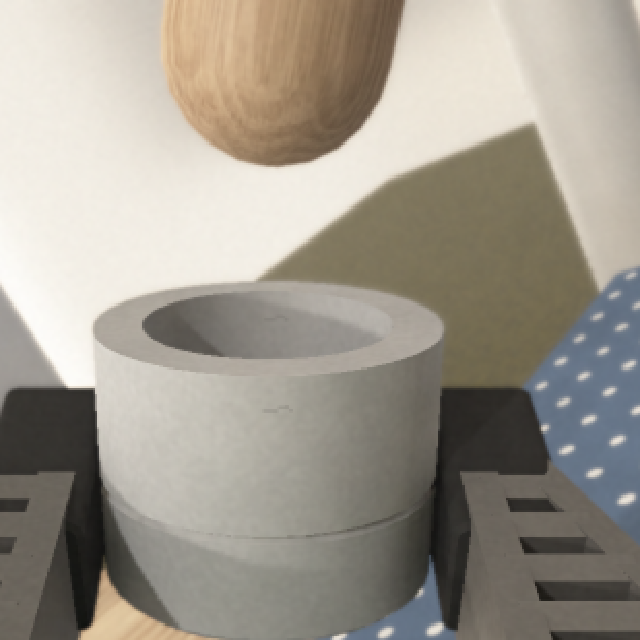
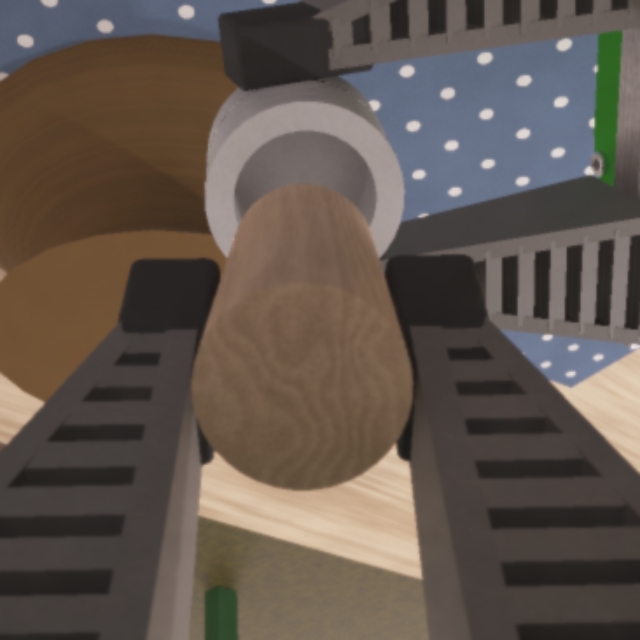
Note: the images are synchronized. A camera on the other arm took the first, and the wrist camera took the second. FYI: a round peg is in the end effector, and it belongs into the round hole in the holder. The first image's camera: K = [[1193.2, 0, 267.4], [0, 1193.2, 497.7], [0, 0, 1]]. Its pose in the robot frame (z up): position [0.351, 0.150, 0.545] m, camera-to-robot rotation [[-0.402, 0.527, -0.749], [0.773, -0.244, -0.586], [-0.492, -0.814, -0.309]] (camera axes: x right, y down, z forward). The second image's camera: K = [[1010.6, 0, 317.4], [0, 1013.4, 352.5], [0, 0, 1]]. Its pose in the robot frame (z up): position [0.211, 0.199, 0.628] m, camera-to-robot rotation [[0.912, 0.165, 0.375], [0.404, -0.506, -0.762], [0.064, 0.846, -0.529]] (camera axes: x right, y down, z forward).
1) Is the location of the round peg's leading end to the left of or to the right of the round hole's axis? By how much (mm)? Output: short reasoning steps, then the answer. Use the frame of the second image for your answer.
Leading end at (303, 240), round hole at (305, 201)
Gap along the axis ≈ 13.4 mm
Pushed straight in, it lands at (298, 207)
Its miss has a component of 8.4 px to the left
Scale that way ≈ 6.48 px/mm
Offset = 8.4 / 6.48 = 1.3 mm
Final answer: 1.3 mm left
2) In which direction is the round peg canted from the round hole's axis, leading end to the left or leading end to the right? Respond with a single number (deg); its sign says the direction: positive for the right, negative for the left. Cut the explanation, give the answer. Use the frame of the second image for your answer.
+2
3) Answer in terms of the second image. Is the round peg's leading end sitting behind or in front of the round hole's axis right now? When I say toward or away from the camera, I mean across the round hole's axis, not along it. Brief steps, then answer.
The second image: leading end at (303, 240), round hole at (305, 201)
The first image: leading end at (257, 163), round hole at (267, 322)
Let g be the gap along the axis, d the offset away from the second image's camera, and s the offset to the right in the second image
s ≈ -1.3 mm
In the second image it looks 5.3 mm out along the axis: 0.34 g + 0.94 d + 0.01 s = 5.3
In the first image it looks 13.3 mm out along the axis: 0.96 g - 0.02 d - 0.27 s = 13.3
Solving: g = 13.5 mm, d = 0.8 mm
Final answer: behind
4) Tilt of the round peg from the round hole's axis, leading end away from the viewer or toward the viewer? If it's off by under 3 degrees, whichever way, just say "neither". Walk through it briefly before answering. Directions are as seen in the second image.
If it were straight, the round peg would be seen about 22° from end-on
It's seen about 12° from end-on
Its rear end leans 22 - 12 = 10° toward the viewer, so its leading end points away from the viewer
Final answer: away
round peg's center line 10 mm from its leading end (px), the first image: (278, 38)
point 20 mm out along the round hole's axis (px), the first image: (267, 82)
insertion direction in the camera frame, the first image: [0.00, 0.91, 0.40]
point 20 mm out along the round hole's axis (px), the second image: (315, 251)
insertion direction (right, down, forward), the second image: [-0.08, -0.47, 0.88]
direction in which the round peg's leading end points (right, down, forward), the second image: [-0.01, -0.32, 0.95]
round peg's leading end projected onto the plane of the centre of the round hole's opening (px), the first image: (258, 318)
